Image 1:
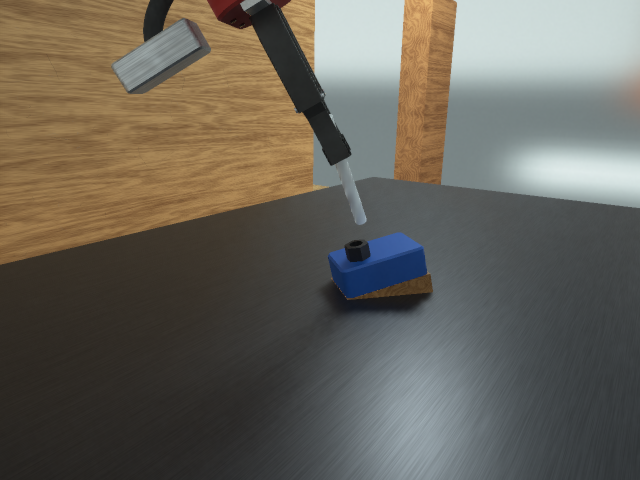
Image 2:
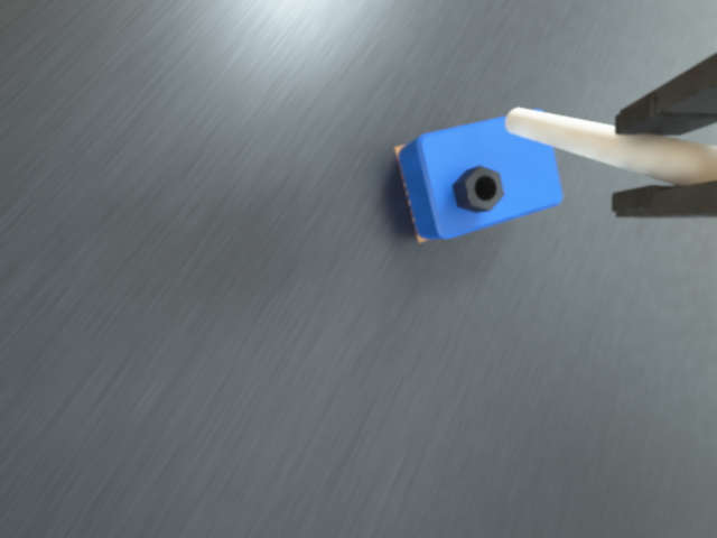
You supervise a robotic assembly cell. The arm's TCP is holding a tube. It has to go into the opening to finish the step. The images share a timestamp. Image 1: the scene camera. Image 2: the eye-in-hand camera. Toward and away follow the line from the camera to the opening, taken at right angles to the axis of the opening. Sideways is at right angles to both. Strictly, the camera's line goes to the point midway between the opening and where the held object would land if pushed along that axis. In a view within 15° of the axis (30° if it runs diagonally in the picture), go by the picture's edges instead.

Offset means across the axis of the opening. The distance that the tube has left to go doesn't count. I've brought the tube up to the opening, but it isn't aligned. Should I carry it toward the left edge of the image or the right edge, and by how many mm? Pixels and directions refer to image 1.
The left edge, 8.5 mm
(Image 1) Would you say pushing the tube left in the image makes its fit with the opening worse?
No
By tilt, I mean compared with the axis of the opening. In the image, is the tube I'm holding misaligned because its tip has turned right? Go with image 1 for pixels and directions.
Yes
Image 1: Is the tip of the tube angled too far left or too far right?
Too far right
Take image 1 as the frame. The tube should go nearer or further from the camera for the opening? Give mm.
Nearer, 29.3 mm.
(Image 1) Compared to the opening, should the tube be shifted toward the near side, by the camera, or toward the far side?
Toward the near side, 29.3 mm.
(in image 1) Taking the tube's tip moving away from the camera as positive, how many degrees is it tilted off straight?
23.2°
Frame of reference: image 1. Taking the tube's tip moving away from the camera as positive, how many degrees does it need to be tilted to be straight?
-23.2°
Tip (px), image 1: [361, 220]
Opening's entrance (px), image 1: [356, 243]
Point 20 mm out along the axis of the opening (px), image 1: [351, 223]
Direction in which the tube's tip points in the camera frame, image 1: [0.30, 0.69, 0.66]
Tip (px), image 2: [516, 121]
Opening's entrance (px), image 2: [485, 188]
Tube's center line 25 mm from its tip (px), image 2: [546, 128]
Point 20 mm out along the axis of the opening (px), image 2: [512, 182]
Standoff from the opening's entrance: 10.9 mm
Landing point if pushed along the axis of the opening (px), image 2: [502, 127]
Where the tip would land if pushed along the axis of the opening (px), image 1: [363, 231]
